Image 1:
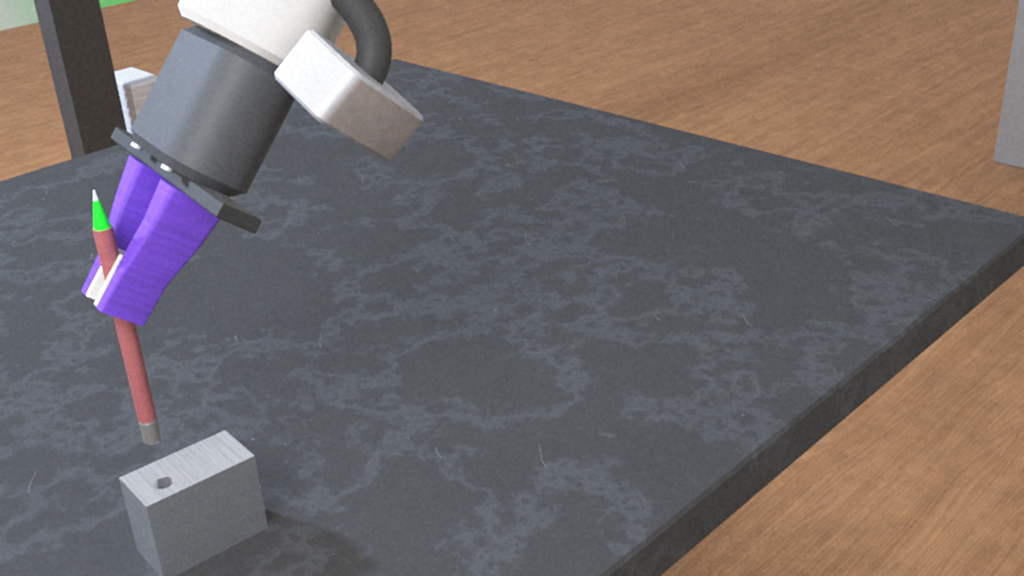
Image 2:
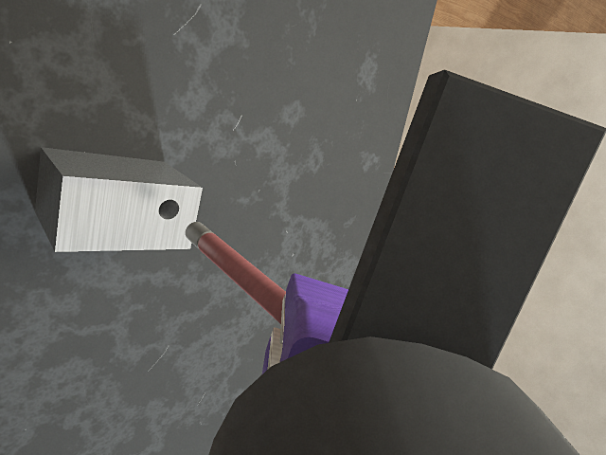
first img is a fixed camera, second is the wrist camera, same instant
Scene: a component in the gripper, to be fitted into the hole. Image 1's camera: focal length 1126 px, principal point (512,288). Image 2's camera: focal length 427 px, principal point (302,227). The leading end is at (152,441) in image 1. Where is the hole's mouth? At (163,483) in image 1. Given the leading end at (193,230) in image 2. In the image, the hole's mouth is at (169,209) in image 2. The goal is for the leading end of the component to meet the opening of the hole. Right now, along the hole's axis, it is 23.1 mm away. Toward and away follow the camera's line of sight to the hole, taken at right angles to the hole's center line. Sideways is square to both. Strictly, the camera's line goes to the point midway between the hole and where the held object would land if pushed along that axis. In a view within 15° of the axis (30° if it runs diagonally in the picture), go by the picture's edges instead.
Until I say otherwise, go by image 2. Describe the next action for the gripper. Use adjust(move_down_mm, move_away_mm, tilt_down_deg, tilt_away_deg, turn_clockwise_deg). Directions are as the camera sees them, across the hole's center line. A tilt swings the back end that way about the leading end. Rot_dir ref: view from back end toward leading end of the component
adjust(0.2, -0.3, 0, 0, 0)
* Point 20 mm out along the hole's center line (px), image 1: (154,446)
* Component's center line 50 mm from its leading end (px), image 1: (129,343)
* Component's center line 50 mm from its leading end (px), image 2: (266,293)
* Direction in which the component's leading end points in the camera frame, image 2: [-0.61, -0.37, 0.70]
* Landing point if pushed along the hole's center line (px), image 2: (169,209)
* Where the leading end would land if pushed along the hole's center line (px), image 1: (162,483)
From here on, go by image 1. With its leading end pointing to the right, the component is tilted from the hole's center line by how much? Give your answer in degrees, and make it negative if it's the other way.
0
